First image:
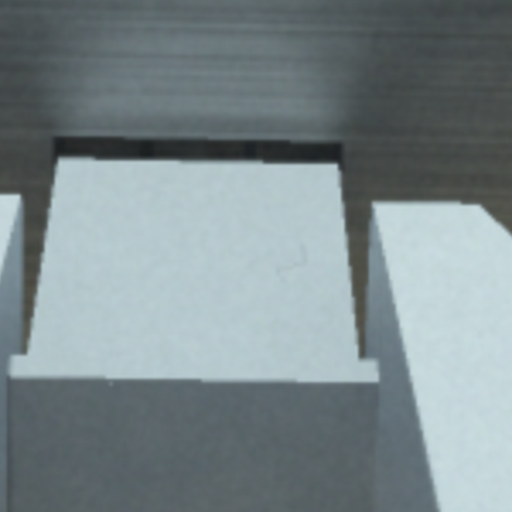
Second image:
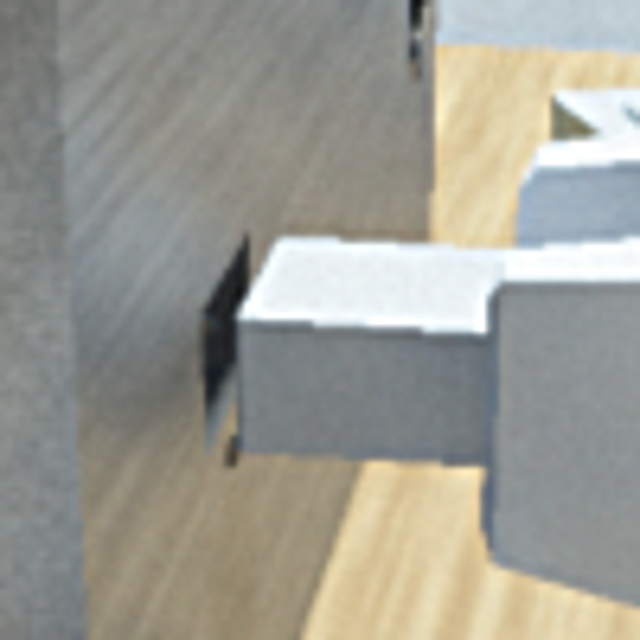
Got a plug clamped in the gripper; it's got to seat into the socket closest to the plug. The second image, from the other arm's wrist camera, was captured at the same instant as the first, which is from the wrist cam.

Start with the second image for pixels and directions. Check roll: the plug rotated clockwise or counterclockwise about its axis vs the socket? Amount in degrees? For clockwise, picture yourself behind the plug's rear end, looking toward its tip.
0.0°
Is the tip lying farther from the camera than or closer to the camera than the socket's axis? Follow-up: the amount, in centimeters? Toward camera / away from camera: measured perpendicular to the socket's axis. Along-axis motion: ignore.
0.0 cm
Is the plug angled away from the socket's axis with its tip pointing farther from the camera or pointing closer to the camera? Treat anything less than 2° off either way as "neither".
neither
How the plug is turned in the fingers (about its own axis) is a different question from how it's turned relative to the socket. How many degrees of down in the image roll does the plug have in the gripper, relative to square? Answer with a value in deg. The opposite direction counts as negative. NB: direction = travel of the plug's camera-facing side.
0.0
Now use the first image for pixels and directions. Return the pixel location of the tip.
(196, 231)
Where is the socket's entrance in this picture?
(197, 216)
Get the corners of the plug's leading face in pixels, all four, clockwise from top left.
(58, 156), (337, 162), (331, 304), (57, 299)
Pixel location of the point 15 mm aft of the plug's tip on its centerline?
(193, 367)
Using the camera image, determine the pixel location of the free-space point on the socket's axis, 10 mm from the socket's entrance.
(195, 301)
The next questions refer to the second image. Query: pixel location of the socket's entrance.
(228, 340)
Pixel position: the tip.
(257, 342)
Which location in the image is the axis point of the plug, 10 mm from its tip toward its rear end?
(419, 351)
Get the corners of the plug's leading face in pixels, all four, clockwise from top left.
(277, 238), (278, 364), (236, 452), (234, 317)
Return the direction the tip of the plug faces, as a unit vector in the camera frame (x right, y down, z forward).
[-0.99, -0.07, 0.09]
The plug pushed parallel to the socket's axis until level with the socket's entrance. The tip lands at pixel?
(228, 340)
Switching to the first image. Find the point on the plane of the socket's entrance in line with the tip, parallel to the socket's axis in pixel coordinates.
(197, 216)
